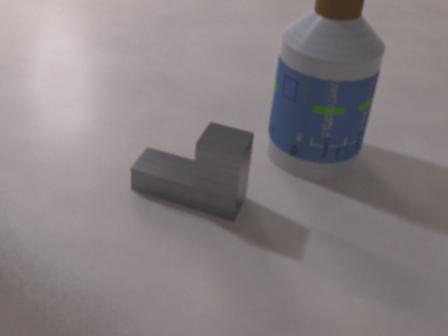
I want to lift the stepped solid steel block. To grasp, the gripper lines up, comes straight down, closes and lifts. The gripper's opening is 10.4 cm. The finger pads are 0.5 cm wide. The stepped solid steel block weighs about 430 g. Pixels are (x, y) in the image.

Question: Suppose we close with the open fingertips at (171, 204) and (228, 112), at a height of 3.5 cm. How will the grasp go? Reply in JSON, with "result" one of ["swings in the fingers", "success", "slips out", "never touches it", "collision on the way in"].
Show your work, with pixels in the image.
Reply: Way in: clear.
The fingers overlap it by 1.5 cm from their tips.
Width at the pads: 2.5 cm
Once gripped, the pads press on it head-on.
Weight: about 430 g
Center of mass: (202, 173), 0.1 cm horizontally from the middle of where it's gripped
The pads can hold that.
Answer: {"result": "success"}
